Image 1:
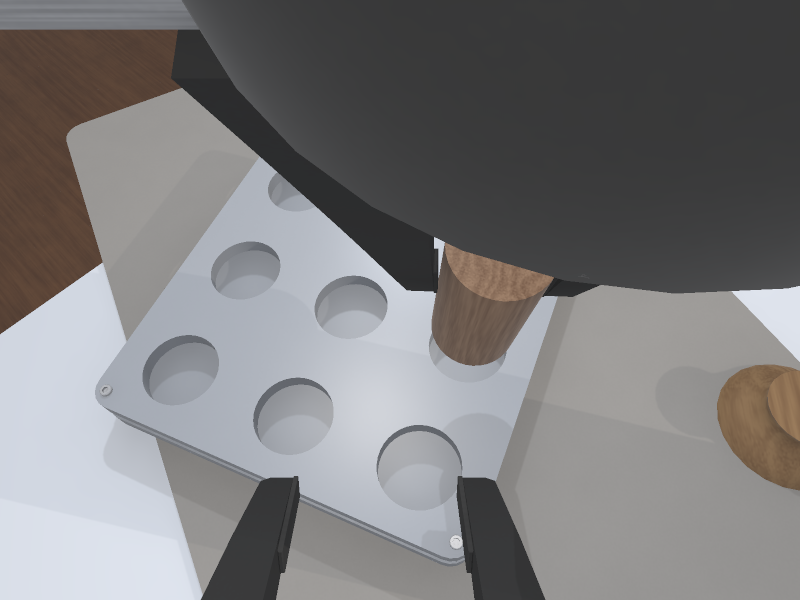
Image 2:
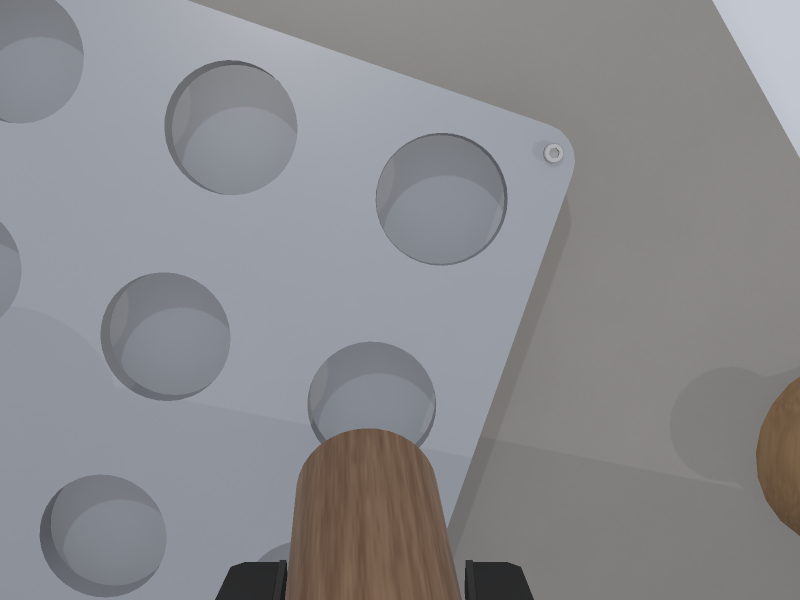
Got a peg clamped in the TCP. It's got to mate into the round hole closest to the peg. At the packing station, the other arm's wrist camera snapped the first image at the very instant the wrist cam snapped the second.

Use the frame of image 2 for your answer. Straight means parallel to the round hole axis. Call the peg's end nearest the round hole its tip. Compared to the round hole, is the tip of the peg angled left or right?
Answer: Left.
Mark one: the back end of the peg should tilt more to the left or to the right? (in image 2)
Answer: left
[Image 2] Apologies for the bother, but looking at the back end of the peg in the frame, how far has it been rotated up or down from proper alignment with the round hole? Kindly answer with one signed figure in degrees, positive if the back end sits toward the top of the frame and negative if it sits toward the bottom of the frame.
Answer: -11°
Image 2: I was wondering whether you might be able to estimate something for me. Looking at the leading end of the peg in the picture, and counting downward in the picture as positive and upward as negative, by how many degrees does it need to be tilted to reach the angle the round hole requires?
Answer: +11°
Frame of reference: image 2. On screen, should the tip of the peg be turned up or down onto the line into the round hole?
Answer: down
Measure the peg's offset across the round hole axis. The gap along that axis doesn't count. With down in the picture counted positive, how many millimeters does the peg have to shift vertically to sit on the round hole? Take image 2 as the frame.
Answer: -9.2 mm
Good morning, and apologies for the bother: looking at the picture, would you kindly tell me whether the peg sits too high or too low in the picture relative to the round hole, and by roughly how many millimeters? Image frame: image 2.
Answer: Too low, by 9.2 mm
